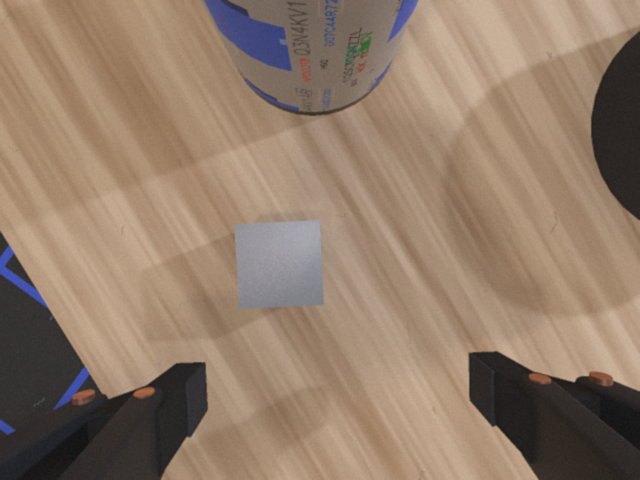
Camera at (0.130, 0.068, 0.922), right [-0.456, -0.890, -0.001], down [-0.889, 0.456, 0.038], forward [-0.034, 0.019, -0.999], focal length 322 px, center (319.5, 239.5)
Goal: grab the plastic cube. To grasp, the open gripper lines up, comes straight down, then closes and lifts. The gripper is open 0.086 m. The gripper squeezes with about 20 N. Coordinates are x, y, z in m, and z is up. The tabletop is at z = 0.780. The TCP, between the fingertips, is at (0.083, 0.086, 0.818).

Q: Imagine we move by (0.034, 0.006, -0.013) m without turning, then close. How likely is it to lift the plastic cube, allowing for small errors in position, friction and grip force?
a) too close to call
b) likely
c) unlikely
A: b

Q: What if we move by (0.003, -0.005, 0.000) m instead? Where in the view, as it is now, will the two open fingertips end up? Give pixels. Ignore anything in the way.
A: (214, 370) and (476, 360)
